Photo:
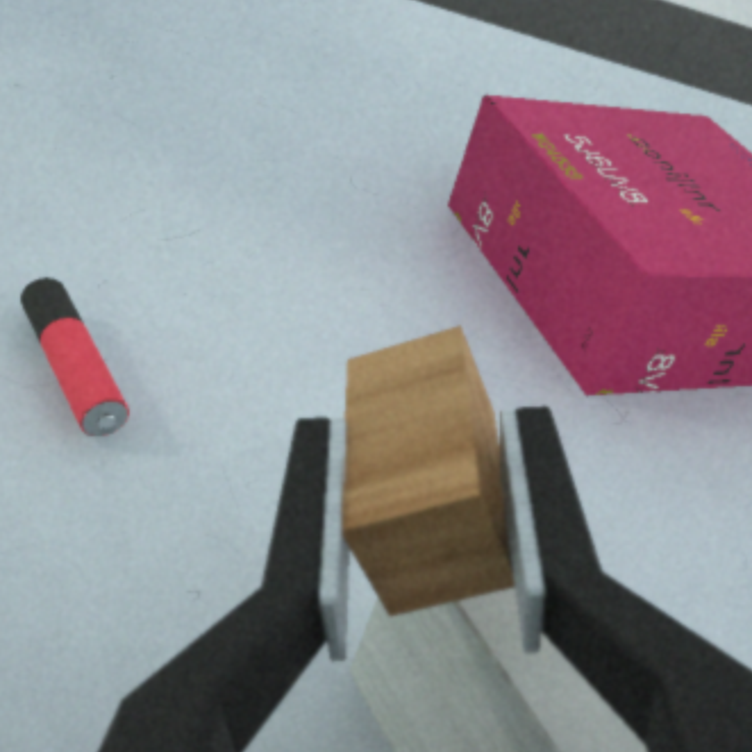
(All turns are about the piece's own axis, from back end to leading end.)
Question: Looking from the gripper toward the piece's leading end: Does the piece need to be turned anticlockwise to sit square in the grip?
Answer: no
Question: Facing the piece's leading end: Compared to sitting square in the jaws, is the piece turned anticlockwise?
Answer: no
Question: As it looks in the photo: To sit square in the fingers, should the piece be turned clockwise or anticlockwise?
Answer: clockwise
